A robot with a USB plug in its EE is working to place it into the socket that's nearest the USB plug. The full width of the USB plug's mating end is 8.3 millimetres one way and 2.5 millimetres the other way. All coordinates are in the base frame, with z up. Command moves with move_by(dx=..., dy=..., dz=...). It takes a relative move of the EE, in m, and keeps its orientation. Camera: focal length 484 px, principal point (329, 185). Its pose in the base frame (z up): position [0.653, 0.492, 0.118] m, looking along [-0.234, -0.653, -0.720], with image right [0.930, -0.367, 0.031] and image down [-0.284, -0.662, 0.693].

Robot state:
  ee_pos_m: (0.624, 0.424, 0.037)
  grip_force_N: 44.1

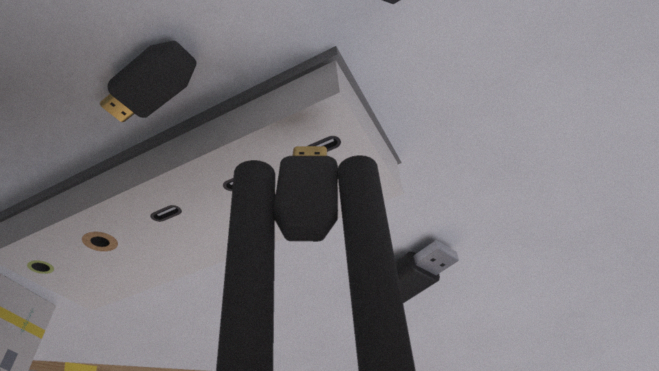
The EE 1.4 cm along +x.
move_by(dx=0.014, dy=0.000, dz=0.000)
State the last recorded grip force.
44.1 N
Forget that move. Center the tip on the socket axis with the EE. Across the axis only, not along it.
move_by(dx=0.000, dy=-0.009, dz=-0.001)
